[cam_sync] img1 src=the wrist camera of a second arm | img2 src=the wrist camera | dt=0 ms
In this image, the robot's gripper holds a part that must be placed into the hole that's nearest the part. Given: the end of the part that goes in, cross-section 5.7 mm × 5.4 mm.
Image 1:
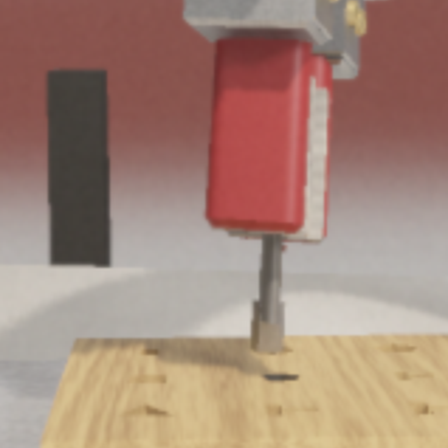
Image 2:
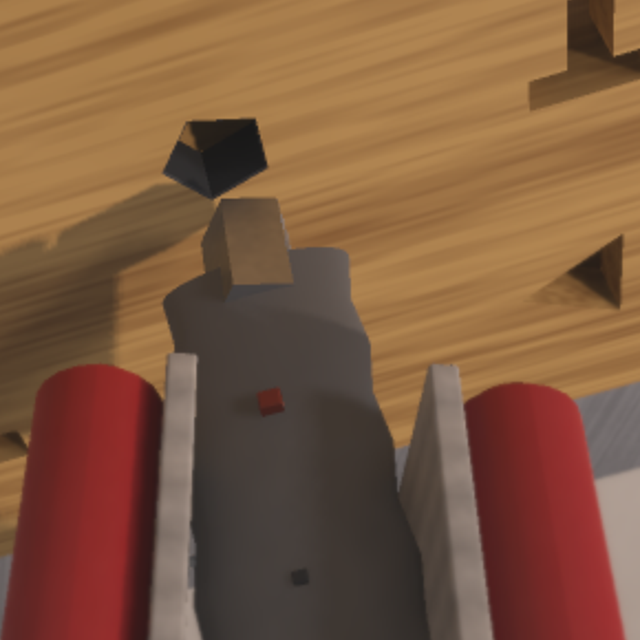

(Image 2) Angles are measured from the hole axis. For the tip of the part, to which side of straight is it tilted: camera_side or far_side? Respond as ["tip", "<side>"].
["tip", "far_side"]
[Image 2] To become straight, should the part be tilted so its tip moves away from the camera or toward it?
It should be tilted so its tip moves toward the camera.
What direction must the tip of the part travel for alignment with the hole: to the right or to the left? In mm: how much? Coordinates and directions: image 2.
0.6 mm left
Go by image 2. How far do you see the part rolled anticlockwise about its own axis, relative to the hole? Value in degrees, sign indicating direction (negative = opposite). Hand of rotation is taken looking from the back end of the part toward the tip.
2
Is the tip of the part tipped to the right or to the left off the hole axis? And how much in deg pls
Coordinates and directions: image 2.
3° right
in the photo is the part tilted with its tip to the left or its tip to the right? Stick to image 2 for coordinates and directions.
right
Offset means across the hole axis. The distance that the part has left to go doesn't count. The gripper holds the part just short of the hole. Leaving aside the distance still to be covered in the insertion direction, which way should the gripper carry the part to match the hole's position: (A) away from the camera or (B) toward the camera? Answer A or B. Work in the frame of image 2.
B
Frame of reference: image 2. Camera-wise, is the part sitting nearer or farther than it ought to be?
farther
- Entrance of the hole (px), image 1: [281, 377]
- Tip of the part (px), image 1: [267, 350]
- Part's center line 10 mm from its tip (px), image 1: [270, 289]
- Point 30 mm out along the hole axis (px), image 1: [273, 196]
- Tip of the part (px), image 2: [245, 226]
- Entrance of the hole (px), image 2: [217, 157]
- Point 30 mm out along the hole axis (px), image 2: [318, 550]
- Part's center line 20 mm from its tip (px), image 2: [286, 468]
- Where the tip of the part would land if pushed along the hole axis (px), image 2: [233, 179]
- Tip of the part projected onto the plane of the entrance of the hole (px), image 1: [268, 378]
